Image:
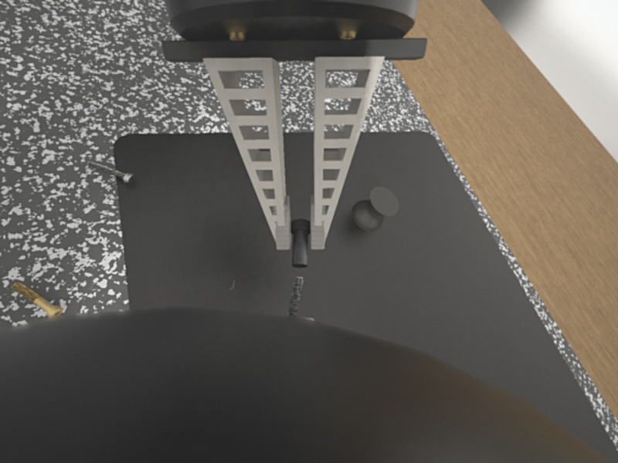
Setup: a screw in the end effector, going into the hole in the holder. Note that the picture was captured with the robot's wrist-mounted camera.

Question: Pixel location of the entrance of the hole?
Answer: (299, 265)
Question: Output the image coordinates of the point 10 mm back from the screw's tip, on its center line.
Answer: (295, 300)
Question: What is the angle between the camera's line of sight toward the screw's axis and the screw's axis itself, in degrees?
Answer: 72°
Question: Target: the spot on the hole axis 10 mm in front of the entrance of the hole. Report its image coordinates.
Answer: (299, 285)
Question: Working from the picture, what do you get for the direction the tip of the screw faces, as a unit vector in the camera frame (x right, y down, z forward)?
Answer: [0.17, -0.86, 0.47]
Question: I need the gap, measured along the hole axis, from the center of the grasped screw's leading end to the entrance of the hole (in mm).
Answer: 8.7 mm
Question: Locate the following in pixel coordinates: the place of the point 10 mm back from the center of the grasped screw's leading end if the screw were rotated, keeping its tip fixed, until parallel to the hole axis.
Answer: (298, 300)
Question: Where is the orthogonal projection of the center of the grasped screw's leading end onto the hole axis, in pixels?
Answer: (299, 283)
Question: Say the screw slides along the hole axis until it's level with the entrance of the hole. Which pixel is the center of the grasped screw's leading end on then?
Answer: (299, 259)
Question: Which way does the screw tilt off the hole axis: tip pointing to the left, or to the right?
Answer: right
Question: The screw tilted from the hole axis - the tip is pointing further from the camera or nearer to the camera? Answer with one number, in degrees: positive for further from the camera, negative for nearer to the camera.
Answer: 5
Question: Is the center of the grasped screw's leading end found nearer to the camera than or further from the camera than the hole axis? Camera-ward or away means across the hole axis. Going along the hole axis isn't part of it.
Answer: nearer
